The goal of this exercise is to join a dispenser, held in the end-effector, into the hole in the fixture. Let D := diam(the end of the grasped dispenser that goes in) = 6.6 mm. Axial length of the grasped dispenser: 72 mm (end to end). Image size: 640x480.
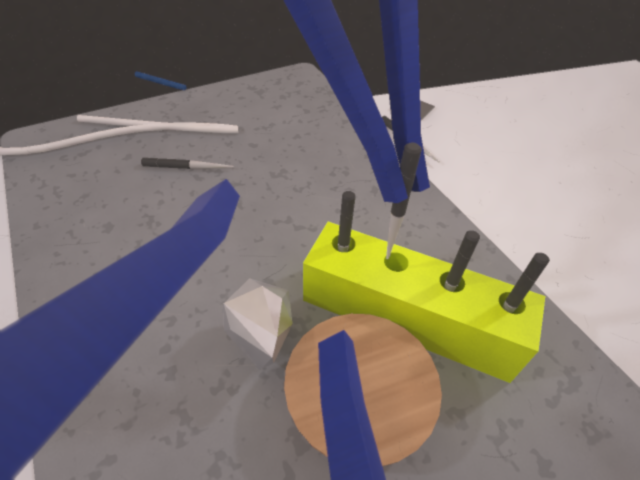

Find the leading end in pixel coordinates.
(387, 258)
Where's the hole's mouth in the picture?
(396, 261)
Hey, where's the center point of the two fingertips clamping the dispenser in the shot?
(407, 194)
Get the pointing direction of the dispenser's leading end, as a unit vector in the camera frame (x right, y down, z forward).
[-0.03, 0.65, 0.76]
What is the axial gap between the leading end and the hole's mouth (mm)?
12 mm
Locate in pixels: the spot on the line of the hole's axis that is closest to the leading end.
(399, 248)
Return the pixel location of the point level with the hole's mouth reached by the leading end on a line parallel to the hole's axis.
(384, 271)
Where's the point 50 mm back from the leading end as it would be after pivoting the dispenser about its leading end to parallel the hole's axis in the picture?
(403, 187)
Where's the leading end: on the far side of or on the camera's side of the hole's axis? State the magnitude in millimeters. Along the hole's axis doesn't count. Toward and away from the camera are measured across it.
camera's side, 9 mm
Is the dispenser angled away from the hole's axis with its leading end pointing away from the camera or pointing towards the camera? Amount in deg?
0 degrees
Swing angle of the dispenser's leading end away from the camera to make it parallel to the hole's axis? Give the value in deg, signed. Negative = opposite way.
0
